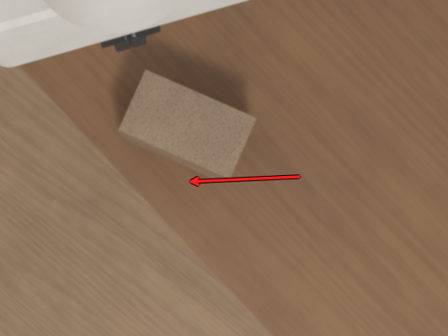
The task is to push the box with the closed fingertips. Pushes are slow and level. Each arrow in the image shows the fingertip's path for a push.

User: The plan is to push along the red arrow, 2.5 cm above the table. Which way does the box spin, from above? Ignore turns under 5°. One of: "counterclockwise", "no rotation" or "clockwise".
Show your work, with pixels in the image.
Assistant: The push goes from (299, 176) to (191, 181).
In the image, it goes mostly left.
The center of mass is at (186, 128).
The push's line passes below the center of mass.
Pushing left, below the center of mass, turns it clockwise.
Answer: clockwise
